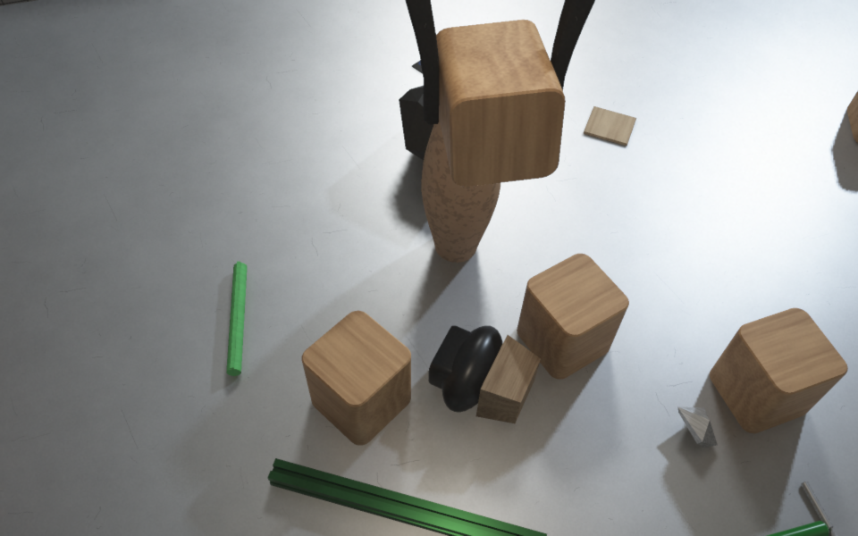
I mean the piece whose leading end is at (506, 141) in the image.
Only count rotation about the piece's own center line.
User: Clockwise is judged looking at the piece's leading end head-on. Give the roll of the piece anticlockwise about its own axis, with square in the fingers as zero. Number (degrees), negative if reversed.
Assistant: 3
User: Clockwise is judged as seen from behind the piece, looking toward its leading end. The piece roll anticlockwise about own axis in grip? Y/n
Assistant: no
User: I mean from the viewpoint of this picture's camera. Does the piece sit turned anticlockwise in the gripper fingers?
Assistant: yes
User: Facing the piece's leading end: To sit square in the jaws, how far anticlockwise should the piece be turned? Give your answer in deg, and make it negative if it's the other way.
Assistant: -3
